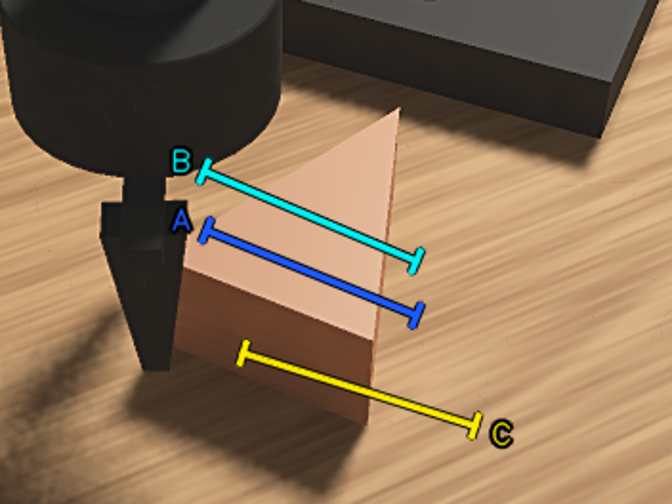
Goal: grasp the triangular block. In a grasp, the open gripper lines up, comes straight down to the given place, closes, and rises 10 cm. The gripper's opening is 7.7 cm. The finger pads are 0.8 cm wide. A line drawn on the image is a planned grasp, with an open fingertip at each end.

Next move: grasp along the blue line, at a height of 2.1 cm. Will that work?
Yes
